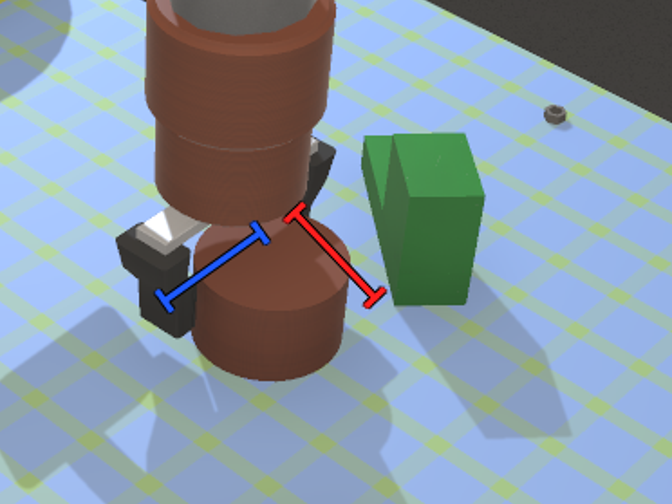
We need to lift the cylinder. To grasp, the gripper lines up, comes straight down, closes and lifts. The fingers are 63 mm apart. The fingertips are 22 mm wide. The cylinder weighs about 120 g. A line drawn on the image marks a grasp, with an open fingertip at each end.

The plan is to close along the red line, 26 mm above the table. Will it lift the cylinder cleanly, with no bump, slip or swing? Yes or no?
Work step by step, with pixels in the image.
Open fingertips: [294, 212] and [374, 297]
Way in: clear.
The fingers overlap it by 13 mm from their tips.
They meet a corner or a slope.
That's too steep for friction to hold.
Answer: No
